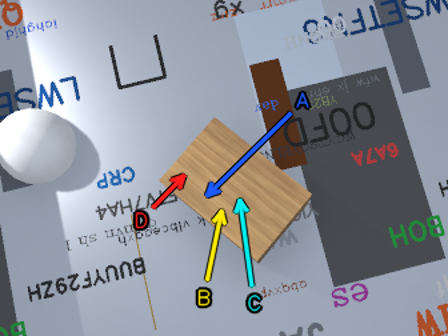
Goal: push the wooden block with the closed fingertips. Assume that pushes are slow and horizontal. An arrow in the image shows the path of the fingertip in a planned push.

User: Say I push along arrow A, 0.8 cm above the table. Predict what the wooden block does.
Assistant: It slides, and turns counterclockwise by about 40° (seen from above).
